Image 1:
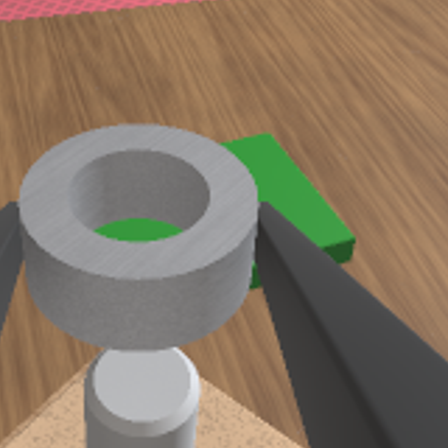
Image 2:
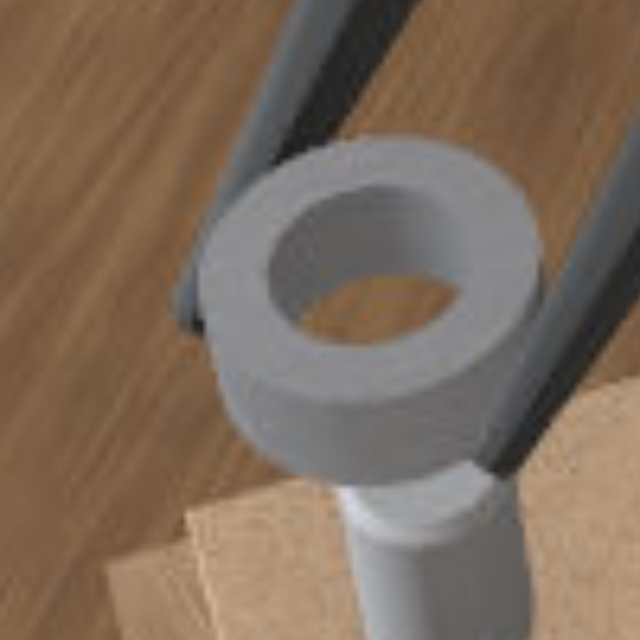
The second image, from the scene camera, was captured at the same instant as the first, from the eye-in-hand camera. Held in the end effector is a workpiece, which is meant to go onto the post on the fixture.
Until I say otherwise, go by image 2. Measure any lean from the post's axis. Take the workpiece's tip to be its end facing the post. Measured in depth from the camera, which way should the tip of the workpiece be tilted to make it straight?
Toward the camera
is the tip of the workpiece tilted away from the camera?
yes
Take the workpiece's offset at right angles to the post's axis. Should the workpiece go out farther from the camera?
Yes
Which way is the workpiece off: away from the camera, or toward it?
toward
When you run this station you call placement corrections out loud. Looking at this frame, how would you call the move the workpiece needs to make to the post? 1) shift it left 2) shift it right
2
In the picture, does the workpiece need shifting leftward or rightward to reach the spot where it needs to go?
It needs shifting rightward.
